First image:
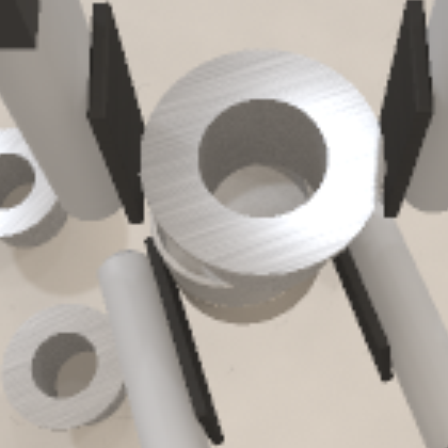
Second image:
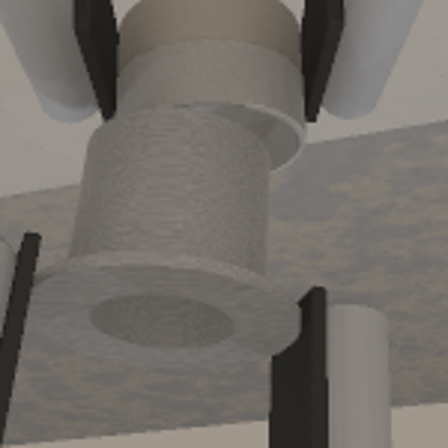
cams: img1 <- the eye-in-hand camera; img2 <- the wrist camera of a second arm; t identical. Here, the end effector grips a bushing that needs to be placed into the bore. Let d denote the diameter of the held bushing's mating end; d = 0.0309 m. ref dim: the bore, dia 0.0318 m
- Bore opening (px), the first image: (231, 207)
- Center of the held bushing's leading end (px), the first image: (264, 215)
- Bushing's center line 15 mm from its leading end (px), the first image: (263, 187)
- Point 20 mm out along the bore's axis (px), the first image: (216, 162)
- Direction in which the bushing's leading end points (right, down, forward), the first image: [-0.04, 0.37, 0.93]
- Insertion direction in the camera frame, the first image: [0.07, 0.44, 0.89]
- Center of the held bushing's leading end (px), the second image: (178, 159)
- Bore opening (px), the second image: (210, 147)
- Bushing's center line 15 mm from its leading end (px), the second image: (170, 240)
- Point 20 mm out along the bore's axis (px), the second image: (212, 255)
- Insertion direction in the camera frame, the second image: [-0.02, -0.87, 0.49]
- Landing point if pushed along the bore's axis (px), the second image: (178, 130)
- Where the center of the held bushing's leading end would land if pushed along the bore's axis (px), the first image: (267, 226)
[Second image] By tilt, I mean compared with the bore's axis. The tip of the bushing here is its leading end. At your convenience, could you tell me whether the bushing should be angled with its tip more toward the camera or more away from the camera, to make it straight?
Toward
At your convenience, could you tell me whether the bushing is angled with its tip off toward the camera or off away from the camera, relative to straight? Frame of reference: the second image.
Away
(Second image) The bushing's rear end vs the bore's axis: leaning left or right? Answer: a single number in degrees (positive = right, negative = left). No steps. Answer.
-4.6
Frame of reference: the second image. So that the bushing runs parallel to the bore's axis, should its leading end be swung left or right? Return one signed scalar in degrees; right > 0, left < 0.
-4.6
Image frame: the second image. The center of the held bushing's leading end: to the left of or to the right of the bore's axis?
Left
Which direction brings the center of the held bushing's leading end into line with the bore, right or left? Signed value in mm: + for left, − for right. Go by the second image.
-6
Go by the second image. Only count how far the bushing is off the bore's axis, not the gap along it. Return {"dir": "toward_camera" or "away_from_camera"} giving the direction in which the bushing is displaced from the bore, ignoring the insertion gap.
{"dir": "toward_camera"}
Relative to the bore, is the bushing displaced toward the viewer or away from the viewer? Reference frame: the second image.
Toward the viewer
